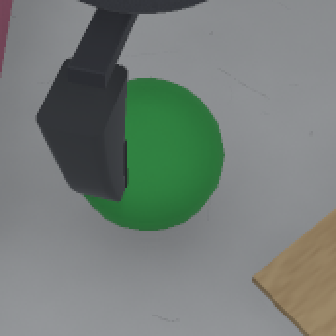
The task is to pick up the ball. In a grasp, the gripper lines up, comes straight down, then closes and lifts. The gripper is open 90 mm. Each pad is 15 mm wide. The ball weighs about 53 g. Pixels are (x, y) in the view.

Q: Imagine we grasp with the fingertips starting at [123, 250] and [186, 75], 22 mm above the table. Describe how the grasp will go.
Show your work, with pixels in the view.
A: Way in: clear.
The fingers overlap it by 33 mm from their tips.
Width at the pads: 54 mm
Once gripped, the pads press on it head-on.
Weight: about 53 g
Center of mass: [147, 153], 3 mm horizontally from the middle of where it's gripped
The pads can hold that.
Answer: It's held firmly, and lifts cleanly.
